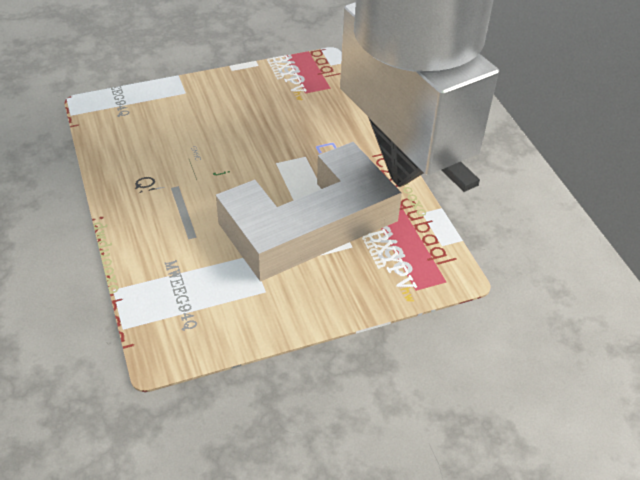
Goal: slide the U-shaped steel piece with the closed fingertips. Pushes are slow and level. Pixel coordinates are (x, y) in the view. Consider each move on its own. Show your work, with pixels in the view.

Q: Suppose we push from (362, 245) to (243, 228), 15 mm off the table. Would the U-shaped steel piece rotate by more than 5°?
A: Center of mass: (312, 212)
Looking along the push, its line passes 23 mm left of the center of mass.
Pushing on the left turns it clockwise.
Answer: Yes.

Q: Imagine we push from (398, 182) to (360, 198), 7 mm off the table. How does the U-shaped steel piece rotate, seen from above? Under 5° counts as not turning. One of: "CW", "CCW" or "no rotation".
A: Center of mass: (312, 212)
The line of the push goes through the center of mass.
That leaves almost no lever to turn it.
Answer: no rotation
